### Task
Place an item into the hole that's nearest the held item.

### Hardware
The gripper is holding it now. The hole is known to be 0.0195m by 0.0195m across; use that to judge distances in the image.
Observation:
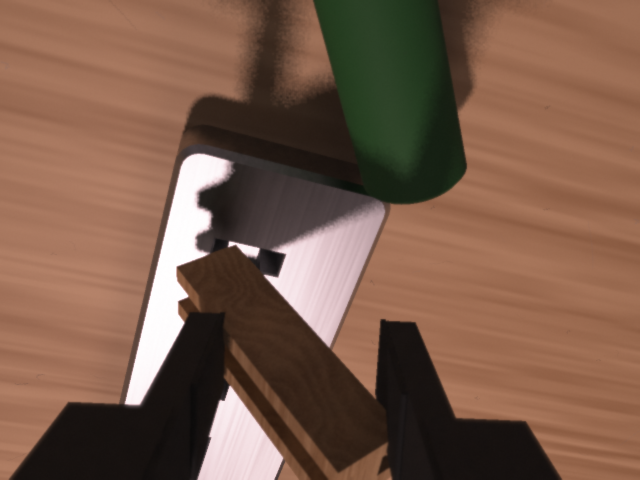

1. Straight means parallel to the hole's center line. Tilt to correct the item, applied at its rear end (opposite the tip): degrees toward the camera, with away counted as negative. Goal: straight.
6.8°

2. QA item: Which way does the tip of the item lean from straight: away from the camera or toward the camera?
The tip leans 6.8° toward the camera.

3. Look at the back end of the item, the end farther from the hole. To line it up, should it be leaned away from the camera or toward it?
Toward it

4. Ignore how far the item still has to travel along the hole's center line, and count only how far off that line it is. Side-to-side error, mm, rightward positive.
-9 mm

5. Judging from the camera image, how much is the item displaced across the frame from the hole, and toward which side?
9 mm toward the left

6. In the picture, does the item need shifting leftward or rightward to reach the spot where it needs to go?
It needs shifting rightward.

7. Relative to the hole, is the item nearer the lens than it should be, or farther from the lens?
Nearer

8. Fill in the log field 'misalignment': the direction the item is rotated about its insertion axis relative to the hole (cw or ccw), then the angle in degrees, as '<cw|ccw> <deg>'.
ccw 14.9

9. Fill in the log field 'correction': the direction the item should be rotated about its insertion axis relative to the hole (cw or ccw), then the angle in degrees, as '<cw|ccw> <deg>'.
cw 14.9

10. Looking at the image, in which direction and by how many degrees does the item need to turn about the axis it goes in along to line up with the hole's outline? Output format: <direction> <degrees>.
clockwise 14.9

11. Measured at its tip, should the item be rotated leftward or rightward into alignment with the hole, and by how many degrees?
Rightward, 33.3°

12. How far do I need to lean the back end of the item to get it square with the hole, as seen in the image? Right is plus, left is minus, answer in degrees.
-33.3°

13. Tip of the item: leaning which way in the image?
Left
